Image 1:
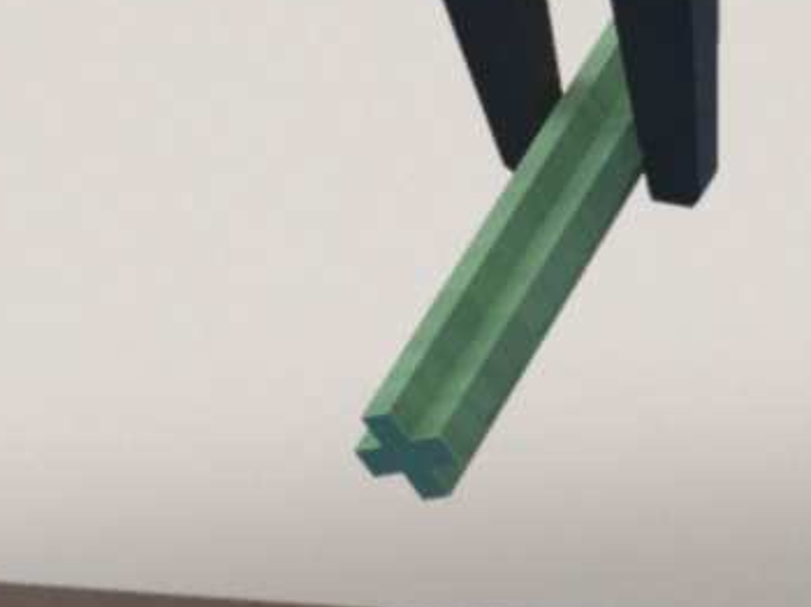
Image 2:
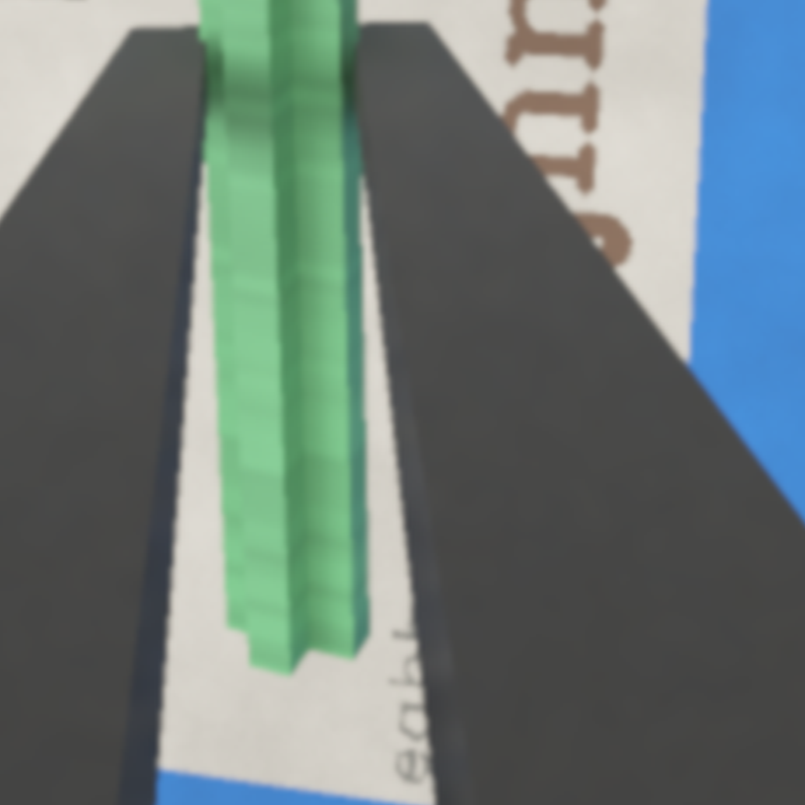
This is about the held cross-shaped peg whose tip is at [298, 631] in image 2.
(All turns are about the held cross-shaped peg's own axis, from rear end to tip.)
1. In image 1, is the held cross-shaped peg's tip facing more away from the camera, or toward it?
toward
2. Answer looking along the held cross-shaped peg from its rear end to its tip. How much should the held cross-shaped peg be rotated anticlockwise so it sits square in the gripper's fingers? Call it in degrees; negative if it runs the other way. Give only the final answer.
25
